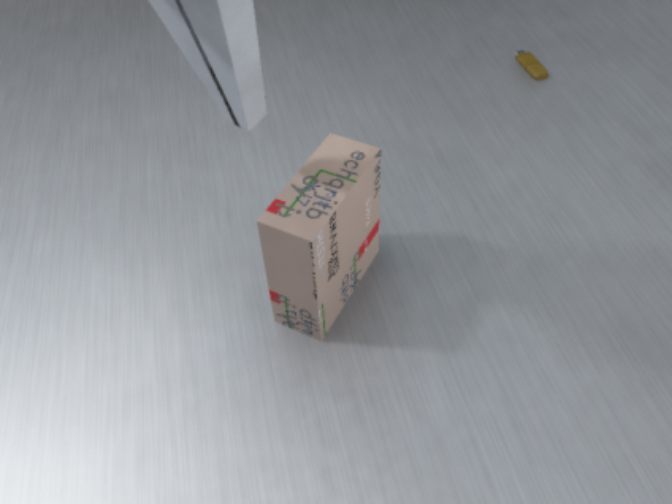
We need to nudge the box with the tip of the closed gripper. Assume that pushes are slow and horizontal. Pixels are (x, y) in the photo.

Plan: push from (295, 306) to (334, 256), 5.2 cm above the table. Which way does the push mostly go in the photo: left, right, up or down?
up

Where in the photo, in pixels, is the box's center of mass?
(325, 238)

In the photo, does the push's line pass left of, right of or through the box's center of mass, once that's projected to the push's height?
Right of it

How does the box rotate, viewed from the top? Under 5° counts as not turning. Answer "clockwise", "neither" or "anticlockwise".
anticlockwise
